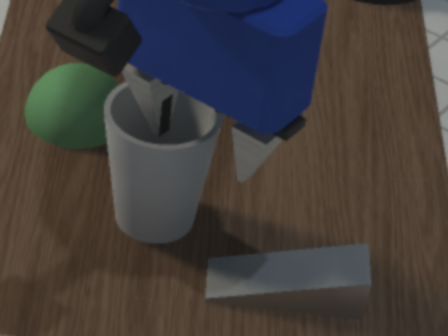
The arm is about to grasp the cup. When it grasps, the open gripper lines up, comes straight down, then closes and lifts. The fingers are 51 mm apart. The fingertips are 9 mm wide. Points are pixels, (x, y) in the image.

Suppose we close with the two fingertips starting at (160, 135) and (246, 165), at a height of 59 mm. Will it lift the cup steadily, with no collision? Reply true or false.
true
